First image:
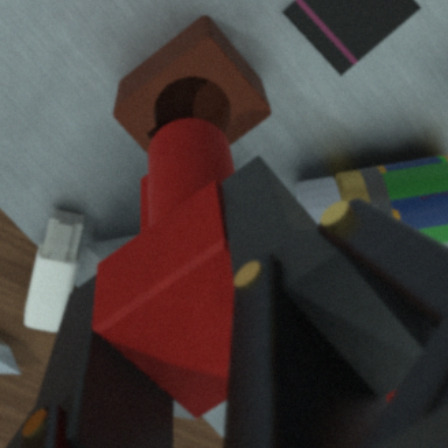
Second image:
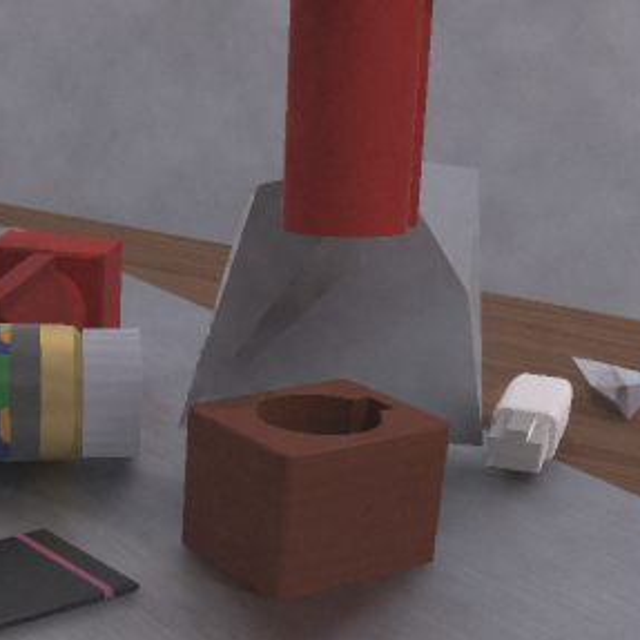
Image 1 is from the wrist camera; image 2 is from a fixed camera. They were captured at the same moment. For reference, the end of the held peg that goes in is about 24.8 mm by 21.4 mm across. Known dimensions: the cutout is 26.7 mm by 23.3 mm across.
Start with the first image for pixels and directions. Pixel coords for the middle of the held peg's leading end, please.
[189, 155]

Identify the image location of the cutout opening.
[192, 113]

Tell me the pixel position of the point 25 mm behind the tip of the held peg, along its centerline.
[195, 208]

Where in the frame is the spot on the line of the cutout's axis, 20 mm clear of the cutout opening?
[194, 140]

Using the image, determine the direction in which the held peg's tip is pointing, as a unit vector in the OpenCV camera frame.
[-0.06, -0.43, 0.90]

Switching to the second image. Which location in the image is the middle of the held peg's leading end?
[344, 229]

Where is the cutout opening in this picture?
[318, 414]

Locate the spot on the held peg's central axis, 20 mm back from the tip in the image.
[350, 105]

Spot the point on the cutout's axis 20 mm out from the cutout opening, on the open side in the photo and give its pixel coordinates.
[328, 304]

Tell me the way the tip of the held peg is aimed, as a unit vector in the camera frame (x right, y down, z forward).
[-0.01, 0.93, 0.37]

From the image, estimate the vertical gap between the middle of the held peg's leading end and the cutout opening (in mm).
33

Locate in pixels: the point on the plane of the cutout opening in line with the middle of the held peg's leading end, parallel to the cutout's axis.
[327, 417]

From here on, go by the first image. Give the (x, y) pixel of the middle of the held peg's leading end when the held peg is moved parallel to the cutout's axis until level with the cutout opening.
[187, 108]

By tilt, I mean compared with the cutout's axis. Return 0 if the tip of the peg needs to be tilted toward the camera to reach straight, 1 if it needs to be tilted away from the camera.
1

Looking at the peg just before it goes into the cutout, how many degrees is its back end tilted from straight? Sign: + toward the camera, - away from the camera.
-5°

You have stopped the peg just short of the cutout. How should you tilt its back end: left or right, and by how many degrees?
Left, 2°

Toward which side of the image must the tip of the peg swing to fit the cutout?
Right

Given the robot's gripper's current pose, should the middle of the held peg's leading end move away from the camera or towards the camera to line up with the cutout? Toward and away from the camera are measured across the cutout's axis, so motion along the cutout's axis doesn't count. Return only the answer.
away
